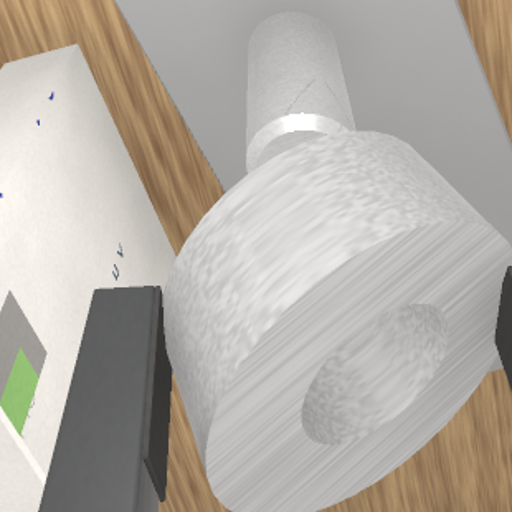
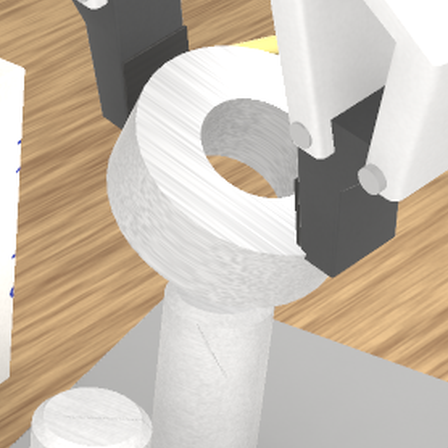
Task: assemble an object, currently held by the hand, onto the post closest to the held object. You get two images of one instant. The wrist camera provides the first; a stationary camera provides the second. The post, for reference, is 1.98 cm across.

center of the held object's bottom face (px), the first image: (308, 262)
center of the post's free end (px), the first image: (304, 169)
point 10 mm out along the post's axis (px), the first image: (309, 217)
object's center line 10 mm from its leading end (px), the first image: (348, 326)
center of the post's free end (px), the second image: (220, 288)
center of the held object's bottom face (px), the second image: (225, 203)
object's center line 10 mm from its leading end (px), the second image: (245, 169)
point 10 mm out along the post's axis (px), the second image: (226, 241)
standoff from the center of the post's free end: 18 mm
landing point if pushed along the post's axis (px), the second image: (216, 287)
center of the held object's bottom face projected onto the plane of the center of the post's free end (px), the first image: (299, 171)

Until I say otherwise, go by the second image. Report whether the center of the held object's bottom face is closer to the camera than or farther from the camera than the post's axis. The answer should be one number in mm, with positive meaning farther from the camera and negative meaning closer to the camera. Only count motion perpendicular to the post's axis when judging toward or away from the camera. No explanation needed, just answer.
0

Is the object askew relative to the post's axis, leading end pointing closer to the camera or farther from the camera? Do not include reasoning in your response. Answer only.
farther

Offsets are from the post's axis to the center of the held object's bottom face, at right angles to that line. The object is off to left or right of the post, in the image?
Left
